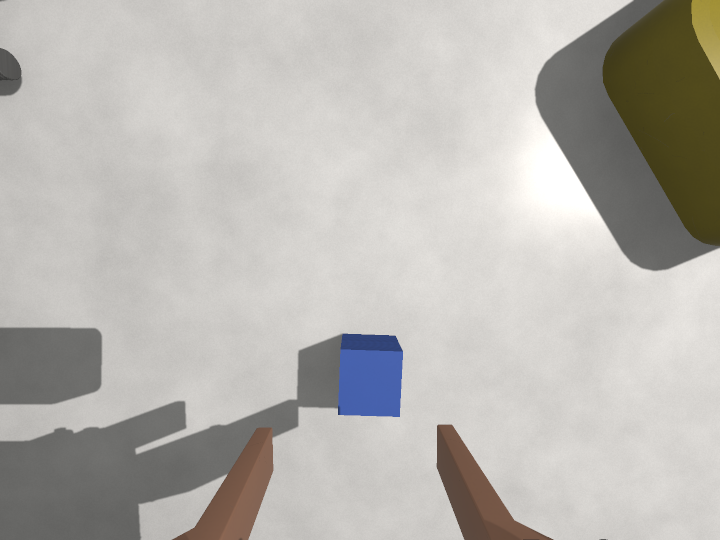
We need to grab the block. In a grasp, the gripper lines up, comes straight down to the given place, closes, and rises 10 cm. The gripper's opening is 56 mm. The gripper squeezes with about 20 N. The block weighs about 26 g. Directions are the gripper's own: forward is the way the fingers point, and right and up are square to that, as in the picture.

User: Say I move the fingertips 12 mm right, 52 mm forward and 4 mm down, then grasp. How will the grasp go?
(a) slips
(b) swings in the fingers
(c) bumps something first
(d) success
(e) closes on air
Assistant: d

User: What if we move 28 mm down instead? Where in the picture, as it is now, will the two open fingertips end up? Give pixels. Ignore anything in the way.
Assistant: (274, 526) and (436, 522)
